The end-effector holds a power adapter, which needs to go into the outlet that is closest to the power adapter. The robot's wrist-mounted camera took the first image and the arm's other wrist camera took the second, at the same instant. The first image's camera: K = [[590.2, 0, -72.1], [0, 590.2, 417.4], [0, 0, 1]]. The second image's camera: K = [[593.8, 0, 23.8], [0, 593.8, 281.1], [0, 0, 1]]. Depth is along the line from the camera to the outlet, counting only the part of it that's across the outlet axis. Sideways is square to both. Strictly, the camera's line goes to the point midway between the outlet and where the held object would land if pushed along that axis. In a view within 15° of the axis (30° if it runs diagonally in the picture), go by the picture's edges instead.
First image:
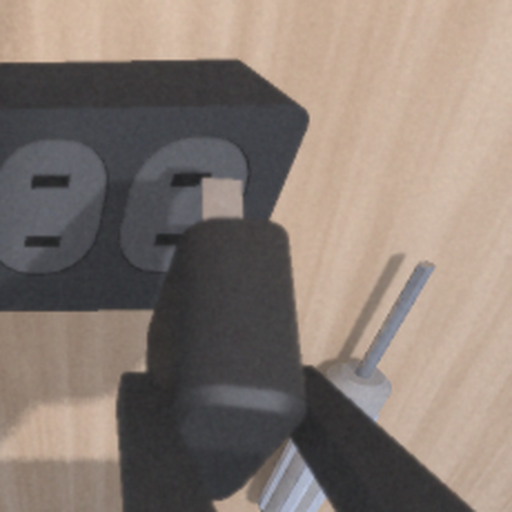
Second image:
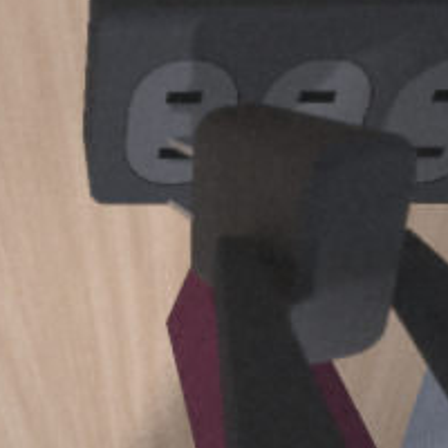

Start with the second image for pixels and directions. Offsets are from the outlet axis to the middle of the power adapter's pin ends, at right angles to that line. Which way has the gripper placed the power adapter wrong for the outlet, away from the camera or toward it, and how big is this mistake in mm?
Away from the camera, 4.2 mm.
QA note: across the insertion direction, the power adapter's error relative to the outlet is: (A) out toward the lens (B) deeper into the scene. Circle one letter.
B
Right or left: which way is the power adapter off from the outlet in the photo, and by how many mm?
Left, 2.7 mm
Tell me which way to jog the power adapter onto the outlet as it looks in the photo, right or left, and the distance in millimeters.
Right, 2.7 millimeters
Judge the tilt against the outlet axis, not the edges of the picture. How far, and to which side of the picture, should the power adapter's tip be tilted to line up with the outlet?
18° to the right
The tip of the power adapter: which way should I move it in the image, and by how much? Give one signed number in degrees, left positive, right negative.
-18°
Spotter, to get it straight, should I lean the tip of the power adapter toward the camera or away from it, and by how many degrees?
Toward the camera, 8°
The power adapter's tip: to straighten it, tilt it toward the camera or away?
Toward, by 8°.
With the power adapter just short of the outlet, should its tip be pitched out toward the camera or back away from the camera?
Out toward the camera
